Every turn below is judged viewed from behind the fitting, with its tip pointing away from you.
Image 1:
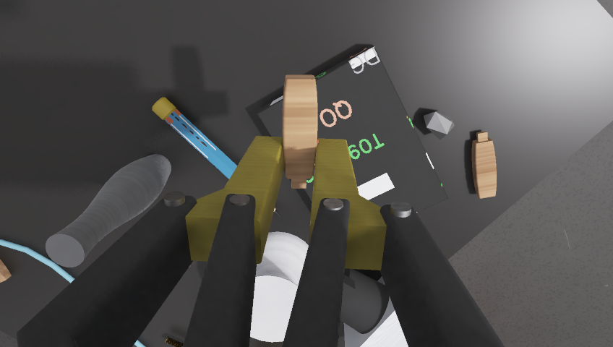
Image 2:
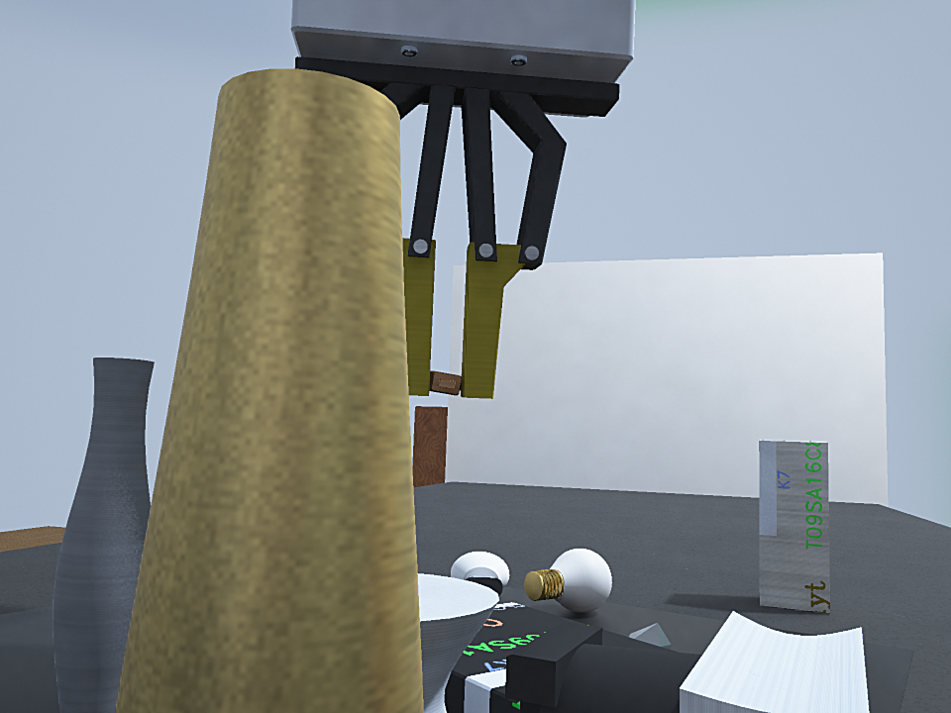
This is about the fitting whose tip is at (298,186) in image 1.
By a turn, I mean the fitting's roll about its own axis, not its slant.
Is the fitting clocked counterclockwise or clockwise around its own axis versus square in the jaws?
Counterclockwise
